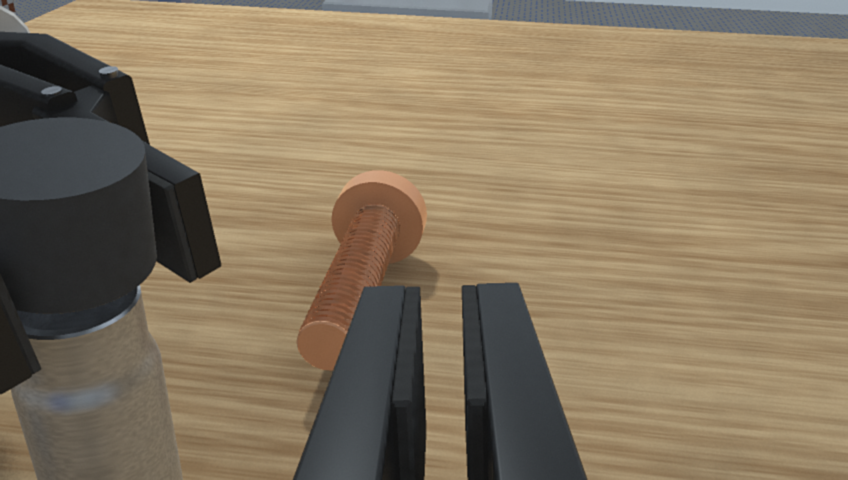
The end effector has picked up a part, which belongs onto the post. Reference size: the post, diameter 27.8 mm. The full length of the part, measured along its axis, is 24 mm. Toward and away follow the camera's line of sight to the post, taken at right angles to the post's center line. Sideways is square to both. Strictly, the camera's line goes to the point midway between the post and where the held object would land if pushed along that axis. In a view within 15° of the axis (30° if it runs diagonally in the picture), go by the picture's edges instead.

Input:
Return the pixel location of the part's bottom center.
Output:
(70, 263)
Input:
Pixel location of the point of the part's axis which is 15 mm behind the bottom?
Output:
(59, 198)
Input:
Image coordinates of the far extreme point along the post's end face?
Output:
(64, 268)
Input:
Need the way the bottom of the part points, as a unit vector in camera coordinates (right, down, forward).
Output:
[-0.09, 0.84, 0.54]
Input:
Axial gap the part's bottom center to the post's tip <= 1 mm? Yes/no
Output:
no
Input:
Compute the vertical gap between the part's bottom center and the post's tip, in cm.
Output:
1.07
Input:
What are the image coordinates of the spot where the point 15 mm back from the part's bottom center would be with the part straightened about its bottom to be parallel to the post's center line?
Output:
(55, 196)
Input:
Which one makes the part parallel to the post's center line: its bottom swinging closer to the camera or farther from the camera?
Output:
closer
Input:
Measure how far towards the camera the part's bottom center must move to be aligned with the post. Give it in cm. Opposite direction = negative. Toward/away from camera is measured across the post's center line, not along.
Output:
-0.48
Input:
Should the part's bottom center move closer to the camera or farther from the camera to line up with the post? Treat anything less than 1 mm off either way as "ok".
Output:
farther
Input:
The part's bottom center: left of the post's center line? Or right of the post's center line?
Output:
right
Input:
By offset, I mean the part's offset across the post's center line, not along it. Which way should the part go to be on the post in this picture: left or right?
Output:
left
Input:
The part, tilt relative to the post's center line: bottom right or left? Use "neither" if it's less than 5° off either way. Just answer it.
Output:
neither
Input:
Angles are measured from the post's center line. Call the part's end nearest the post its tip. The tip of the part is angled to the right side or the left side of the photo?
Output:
It is angled to the left side.
